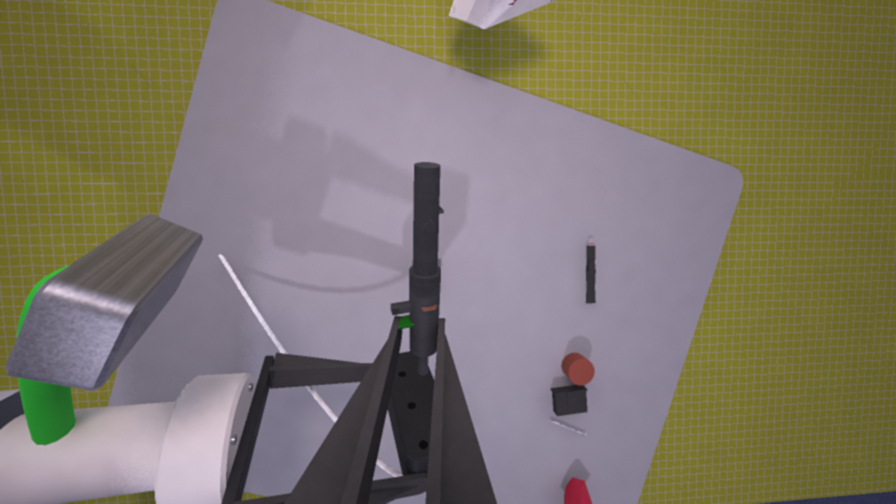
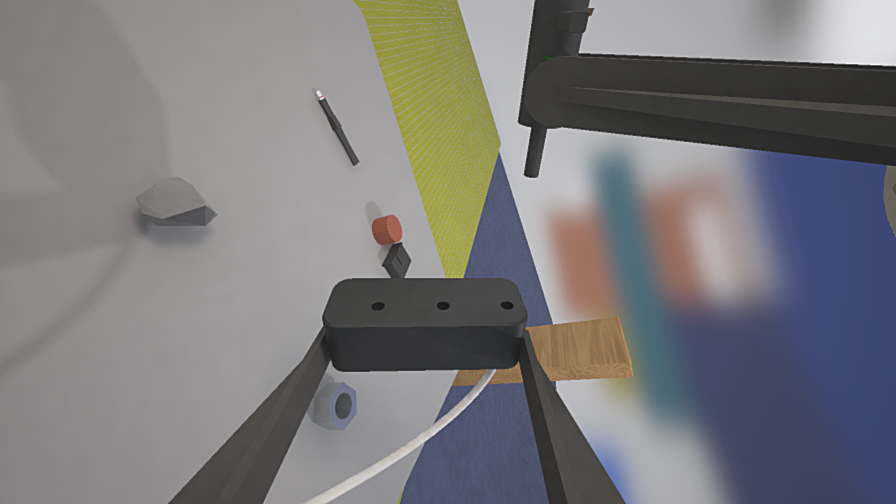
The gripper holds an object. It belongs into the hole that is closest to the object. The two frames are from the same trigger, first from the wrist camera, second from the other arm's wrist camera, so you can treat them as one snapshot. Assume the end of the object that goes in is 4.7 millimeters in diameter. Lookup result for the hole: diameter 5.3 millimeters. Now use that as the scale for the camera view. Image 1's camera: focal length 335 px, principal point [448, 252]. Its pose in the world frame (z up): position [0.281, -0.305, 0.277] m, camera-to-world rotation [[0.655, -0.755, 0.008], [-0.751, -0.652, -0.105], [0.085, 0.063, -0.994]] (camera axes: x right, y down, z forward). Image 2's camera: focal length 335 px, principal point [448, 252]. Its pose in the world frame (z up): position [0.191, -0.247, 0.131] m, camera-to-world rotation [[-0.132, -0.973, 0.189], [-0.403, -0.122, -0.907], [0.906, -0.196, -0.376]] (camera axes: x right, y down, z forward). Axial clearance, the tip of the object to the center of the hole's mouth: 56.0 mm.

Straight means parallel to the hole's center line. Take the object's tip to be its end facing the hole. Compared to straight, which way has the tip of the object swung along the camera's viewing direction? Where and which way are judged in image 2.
Away from the camera
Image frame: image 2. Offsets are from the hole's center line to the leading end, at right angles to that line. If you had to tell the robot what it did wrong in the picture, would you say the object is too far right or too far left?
I'd say it's too far right.
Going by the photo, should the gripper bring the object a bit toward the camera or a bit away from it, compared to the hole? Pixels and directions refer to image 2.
A bit away from the camera, 3.0 mm.
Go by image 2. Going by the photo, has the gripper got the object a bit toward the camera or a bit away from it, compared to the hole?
A bit toward the camera, 3.0 mm.
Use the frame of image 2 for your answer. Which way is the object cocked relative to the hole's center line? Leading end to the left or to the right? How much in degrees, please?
0°
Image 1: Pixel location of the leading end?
[423, 371]
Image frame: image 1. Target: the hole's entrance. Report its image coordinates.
[423, 444]
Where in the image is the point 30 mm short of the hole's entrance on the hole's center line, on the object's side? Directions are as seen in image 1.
[426, 407]
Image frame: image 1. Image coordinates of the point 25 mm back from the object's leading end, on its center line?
[423, 331]
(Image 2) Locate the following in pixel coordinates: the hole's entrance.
[507, 305]
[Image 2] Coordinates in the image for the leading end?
[530, 175]
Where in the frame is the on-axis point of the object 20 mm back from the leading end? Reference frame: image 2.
[542, 107]
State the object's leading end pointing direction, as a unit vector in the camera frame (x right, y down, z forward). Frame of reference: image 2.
[-0.03, 0.83, 0.55]
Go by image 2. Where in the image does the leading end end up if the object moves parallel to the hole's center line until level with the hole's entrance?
[508, 310]
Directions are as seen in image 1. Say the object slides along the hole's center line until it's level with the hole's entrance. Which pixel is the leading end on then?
[417, 445]
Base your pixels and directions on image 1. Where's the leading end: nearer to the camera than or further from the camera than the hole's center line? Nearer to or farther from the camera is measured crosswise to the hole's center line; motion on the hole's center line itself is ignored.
nearer
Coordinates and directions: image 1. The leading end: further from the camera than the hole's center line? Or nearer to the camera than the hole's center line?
nearer
